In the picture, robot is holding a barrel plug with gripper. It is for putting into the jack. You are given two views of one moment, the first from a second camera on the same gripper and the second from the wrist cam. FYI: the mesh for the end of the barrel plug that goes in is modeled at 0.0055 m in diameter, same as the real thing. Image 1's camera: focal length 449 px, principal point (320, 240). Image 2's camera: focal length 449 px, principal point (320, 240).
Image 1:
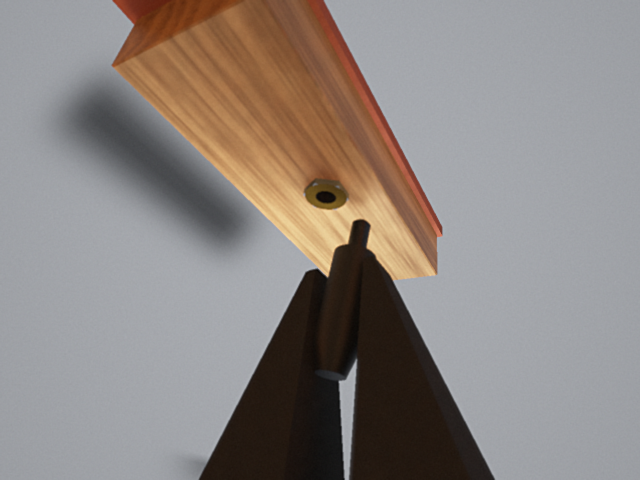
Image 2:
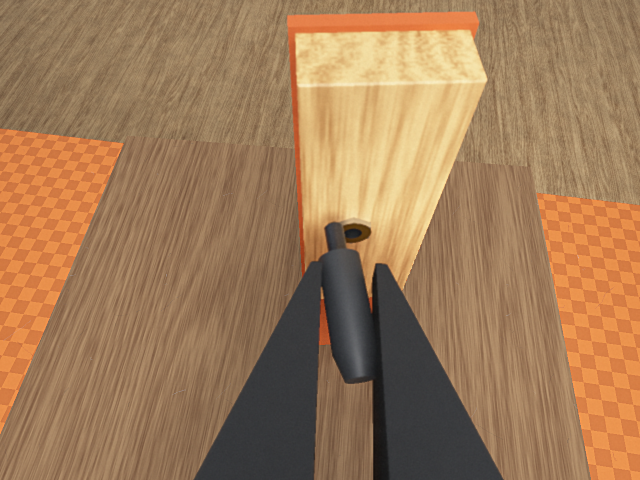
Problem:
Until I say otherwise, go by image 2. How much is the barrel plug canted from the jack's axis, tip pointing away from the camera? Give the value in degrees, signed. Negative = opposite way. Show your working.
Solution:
If it were straight, the barrel plug would be seen about 57° from end-on
It's seen about 60° from end-on
Its tail end leans 60 - 57 = 3° farther from the camera, so its tip points closer to the camera
Answer: -3

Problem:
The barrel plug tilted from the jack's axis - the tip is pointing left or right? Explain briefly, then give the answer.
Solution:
Tip at (332, 225)
30 mm back along its center line: (350, 323)
If it were straight, that would be at (340, 323)
The difference has a component of 10.2 px right
At about 3.89 px/mm, that's 10.2 / 3.89 = 2.6 mm
Its tail end leans asin(2.6 / 30) = 5° that way, so its tip points left
Answer: Left

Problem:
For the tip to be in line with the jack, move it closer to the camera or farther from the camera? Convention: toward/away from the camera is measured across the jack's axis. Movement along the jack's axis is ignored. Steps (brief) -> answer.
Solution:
Image 2: tip at (332, 225), jack at (352, 233)
Image 1: tip at (361, 222), jack at (325, 197)
Let g be the gap along the axis, d the offset away from image 2's camera, and s the offset to the right in image 2
s ≈ -5.7 mm
In image 2 it looks -3.0 mm out along the axis: 0.85 g + 0.52 d + 0.01 s = -3.0
In image 1 it looks 5.7 mm out along the axis: 0.8 g - 0.47 d + 0.37 s = 5.7
Solving: g = 3.3 mm, d = -11.0 mm
Answer: Farther

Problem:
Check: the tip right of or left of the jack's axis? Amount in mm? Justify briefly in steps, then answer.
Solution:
Tip at (332, 225), jack at (352, 233)
Gap along the axis ≈ 3.3 mm
Pushed straight in, it lands at (332, 215)
Its miss has a component of 18.6 px left
Scale that way ≈ 3.29 px/mm
Offset = 18.6 / 3.29 = 5.7 mm
Answer: 5.7 mm left
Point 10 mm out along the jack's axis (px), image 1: (321, 226)
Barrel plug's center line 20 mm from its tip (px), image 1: (349, 284)
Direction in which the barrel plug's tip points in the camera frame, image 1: [0.21, -0.84, 0.49]
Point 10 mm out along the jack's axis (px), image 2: (355, 261)
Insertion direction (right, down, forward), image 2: [-0.05, -0.86, 0.51]
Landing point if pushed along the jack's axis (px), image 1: (362, 213)

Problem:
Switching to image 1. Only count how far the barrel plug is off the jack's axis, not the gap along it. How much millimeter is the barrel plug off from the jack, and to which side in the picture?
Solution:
11.0 mm to the right

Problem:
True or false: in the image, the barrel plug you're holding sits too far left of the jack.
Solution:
False
